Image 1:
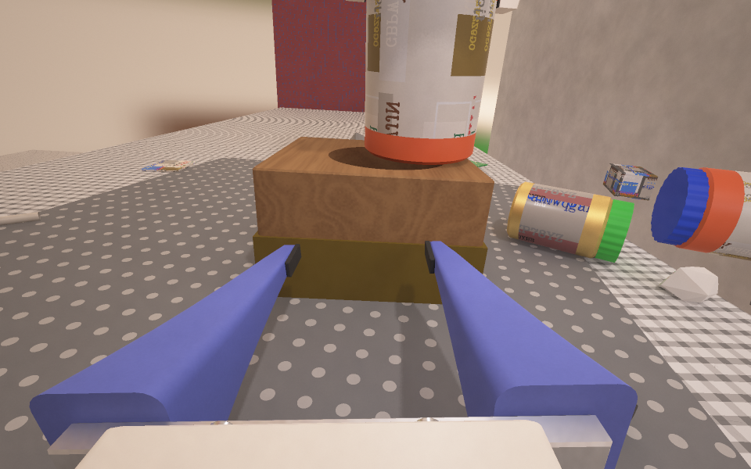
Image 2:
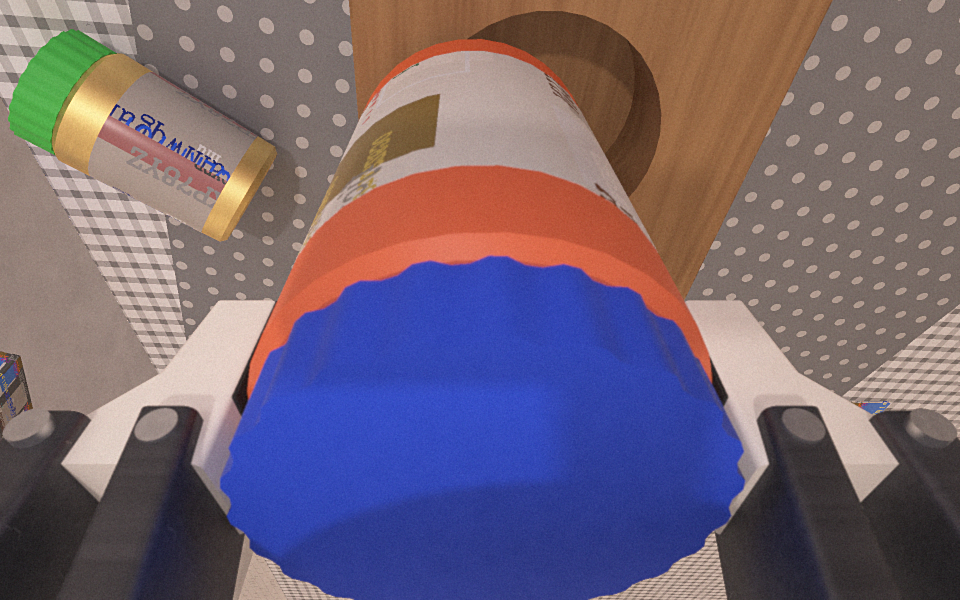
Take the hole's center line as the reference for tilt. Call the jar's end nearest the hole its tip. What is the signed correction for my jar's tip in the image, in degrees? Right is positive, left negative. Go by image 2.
2°
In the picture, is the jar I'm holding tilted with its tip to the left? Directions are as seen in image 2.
Yes
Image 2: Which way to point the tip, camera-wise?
Toward the camera.
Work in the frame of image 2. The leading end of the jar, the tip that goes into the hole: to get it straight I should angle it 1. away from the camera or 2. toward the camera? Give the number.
2
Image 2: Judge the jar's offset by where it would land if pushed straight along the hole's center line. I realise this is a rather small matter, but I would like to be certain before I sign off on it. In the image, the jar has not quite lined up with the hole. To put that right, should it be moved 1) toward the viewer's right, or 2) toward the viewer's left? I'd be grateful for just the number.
1
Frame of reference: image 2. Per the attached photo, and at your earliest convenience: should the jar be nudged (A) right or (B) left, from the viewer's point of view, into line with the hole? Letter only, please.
A
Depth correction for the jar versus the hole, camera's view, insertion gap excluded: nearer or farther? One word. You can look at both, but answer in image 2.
nearer
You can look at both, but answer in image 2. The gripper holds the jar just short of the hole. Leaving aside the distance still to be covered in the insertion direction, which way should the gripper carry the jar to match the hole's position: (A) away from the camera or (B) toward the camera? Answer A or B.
B
